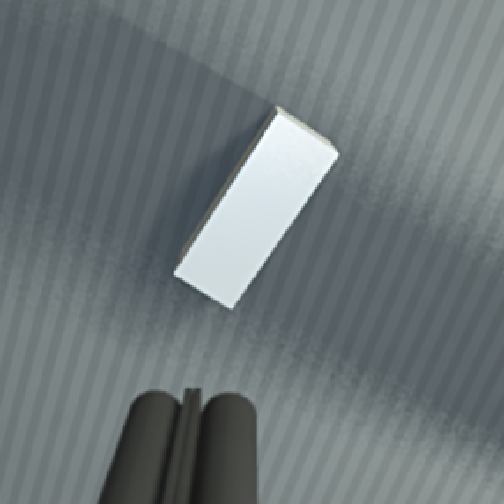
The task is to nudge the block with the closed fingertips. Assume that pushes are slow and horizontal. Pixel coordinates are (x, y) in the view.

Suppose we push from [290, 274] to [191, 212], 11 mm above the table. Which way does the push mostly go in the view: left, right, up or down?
left

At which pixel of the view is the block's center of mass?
[253, 205]

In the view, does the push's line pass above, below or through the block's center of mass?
Below it

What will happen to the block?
It slides, and turns clockwise by about 55° (seen from above).
